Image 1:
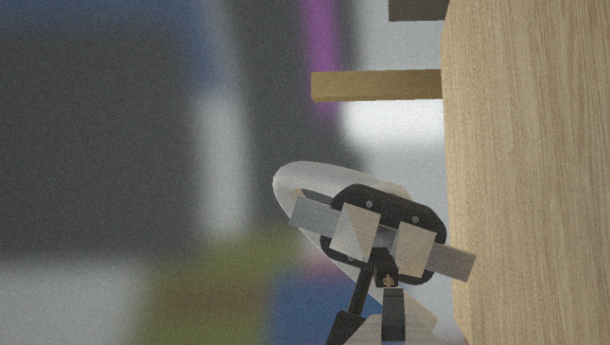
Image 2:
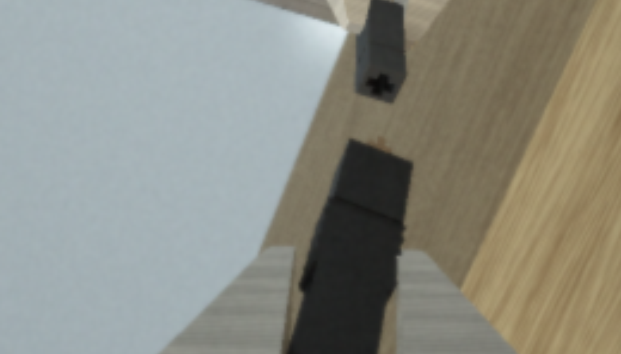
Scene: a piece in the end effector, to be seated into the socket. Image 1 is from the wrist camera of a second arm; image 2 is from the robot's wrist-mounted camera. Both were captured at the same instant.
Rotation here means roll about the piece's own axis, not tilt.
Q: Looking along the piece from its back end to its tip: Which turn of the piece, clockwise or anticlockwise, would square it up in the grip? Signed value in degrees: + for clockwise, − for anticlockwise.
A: -16.6

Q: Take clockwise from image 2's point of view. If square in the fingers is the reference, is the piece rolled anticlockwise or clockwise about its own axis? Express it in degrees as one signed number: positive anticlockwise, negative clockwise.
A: -16.6
